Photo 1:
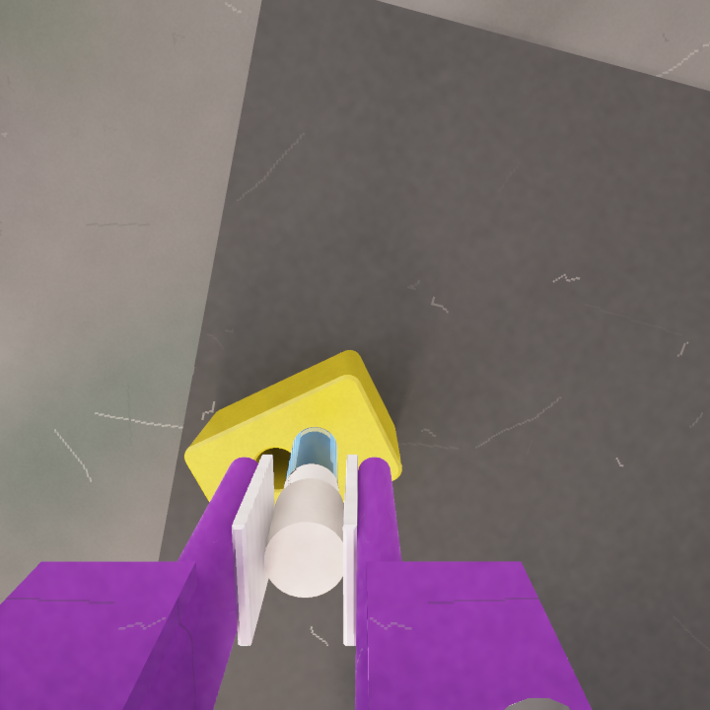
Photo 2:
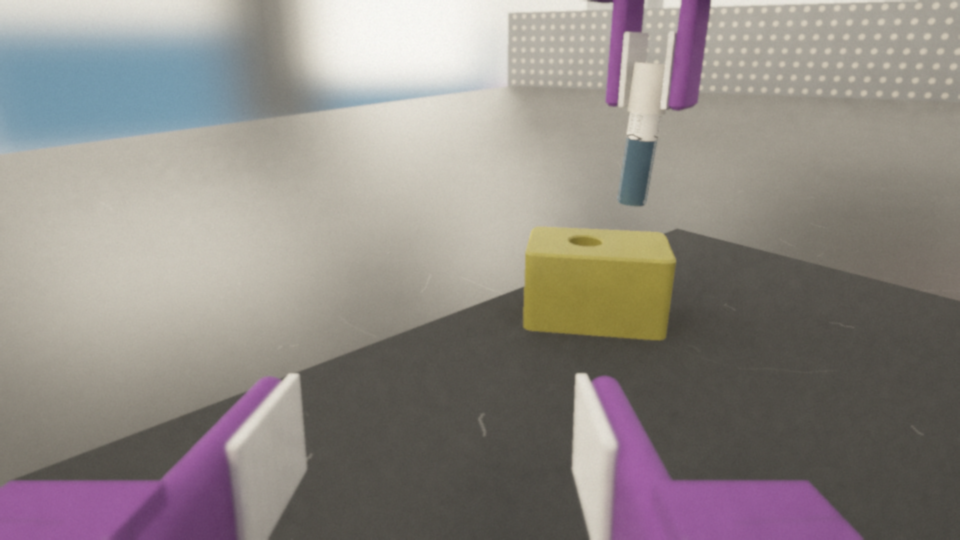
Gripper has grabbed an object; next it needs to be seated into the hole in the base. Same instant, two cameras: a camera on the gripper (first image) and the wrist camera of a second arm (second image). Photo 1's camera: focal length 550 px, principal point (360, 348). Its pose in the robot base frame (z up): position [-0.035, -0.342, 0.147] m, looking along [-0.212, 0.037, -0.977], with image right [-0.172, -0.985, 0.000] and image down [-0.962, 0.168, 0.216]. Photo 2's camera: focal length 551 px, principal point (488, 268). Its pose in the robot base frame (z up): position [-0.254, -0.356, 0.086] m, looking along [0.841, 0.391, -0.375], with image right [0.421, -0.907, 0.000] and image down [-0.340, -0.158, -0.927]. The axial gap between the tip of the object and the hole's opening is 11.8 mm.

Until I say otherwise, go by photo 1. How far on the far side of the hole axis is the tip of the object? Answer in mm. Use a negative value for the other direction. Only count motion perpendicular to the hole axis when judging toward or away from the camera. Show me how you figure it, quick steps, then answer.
Photo 1: tip at (314, 446), hole at (276, 469)
Photo 2: tip at (631, 203), hole at (585, 240)
Let g be the gap along the axis, d the offset away from photo 1's camera, and s the offset to the right in photo 1
s ≈ 6.8 mm
In photo 1 it looks -7.0 mm out along the axis: 0.44 g + 0.9 d - 0.05 s = -7.0
In photo 2 it looks 13.0 mm out along the axis: 0.95 g - 0.25 d - 0.21 s = 13.0
Solving: g = 11.7 mm, d = -13.1 mm
Answer: -13.1
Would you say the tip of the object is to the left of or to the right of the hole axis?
Right
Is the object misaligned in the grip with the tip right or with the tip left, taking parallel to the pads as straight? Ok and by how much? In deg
Left, 3°
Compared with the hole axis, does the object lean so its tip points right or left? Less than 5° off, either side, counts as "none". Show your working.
Tip at (314, 446)
30 mm back along its center line: (309, 515)
If it were straight, that would be at (299, 520)
The difference has a component of 8.1 px right
At about 6.36 px/mm, that's 8.1 / 6.36 = 1.3 mm
Its back end leans asin(1.3 / 30) = 2° that way, so its tip points left
Answer: none
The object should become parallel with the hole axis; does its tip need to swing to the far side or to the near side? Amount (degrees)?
Near side, 2°
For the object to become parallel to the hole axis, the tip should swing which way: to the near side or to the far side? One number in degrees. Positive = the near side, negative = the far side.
2
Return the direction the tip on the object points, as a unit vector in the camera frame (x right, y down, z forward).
[-0.05, -0.19, 0.98]
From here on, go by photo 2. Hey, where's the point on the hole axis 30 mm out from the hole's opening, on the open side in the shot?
(592, 148)
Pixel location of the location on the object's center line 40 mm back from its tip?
(652, 72)
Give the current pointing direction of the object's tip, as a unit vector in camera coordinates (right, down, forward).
[-0.06, 0.92, 0.38]
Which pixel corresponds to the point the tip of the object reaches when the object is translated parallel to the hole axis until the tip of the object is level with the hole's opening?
(627, 237)
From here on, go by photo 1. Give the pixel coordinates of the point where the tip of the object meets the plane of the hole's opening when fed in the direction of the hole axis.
(319, 426)
